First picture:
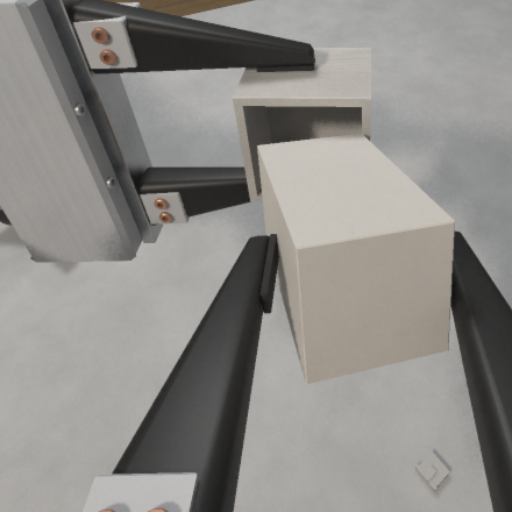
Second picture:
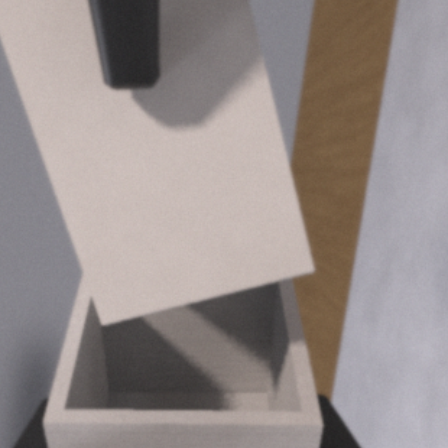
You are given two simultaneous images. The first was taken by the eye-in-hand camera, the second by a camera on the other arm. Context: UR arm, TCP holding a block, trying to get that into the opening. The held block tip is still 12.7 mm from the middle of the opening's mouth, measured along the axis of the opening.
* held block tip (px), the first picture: x=313, y=187
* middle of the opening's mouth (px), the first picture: x=305, y=154
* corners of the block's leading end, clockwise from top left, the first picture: x=257, y=145, x=361, y=133, x=363, y=225, x=266, y=241
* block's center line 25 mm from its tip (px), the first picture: x=330, y=218
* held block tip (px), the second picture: x=210, y=270
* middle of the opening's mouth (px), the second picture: x=184, y=334
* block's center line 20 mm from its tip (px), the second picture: x=180, y=167
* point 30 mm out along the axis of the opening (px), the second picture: x=182, y=196
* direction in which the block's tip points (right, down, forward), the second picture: [0.29, 0.92, 0.28]
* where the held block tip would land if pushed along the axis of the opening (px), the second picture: x=209, y=323
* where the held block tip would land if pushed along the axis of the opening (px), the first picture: x=316, y=165
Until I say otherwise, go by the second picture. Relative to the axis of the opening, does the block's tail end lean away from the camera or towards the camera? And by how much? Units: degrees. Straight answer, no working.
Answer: away, 19°
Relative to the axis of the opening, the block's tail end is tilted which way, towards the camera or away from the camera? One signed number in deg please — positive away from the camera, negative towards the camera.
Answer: 19
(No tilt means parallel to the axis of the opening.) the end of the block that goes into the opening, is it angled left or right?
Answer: right
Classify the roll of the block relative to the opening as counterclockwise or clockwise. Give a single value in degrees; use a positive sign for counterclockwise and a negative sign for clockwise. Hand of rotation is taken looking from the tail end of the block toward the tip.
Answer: -1
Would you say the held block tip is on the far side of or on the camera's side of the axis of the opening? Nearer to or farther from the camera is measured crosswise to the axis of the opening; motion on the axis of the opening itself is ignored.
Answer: far side
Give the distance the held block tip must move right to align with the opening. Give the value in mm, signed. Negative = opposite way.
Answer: -5
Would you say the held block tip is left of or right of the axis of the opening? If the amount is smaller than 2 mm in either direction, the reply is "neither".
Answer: right
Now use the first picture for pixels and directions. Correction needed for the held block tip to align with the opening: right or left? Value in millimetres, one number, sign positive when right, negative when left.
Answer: -5
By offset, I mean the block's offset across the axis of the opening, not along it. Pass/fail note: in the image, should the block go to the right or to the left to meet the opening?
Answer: To the left
